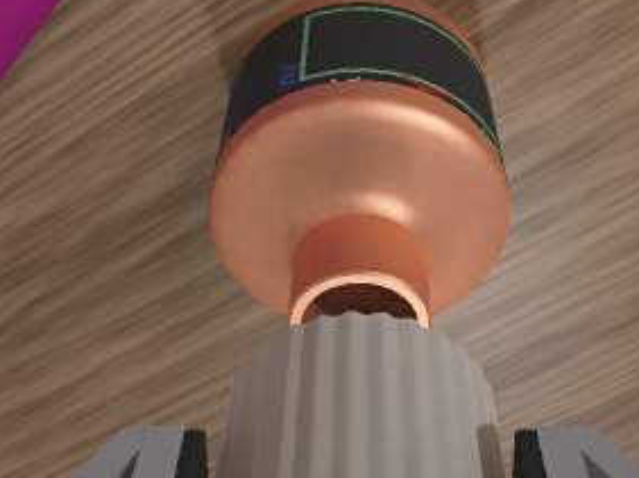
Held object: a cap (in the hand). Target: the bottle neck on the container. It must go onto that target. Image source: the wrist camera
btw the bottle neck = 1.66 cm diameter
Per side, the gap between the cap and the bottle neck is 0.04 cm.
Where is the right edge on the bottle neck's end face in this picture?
(431, 326)
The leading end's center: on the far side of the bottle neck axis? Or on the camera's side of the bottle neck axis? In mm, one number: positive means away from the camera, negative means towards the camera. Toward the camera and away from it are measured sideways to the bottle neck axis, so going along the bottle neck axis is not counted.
-15
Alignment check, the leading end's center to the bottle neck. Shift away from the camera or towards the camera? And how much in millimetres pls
away, 15 mm
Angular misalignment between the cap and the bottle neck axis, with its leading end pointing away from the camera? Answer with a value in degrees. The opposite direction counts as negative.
3.5
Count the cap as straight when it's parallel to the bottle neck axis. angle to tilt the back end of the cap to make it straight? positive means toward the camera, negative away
-3.5°
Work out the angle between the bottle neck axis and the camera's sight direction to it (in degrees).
48.8 degrees
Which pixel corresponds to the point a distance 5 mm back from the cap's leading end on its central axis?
(360, 466)
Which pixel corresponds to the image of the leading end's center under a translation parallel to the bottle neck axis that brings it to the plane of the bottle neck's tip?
(360, 226)
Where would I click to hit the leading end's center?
(360, 414)
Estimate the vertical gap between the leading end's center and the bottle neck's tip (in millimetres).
22 mm
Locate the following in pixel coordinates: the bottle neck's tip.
(359, 326)
